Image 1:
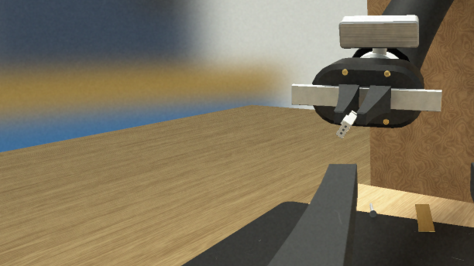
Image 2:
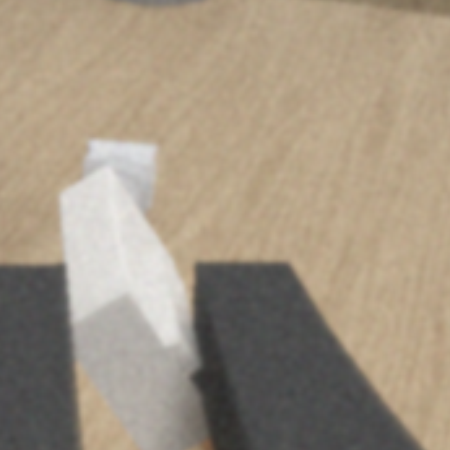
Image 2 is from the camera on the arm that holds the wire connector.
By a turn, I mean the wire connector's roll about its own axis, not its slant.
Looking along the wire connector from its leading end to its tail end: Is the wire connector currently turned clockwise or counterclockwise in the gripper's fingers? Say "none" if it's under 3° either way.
Clockwise

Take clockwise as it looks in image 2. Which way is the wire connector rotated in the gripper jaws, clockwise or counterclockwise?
Counterclockwise

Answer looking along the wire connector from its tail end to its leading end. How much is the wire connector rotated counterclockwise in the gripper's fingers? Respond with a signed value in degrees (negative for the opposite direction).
+32
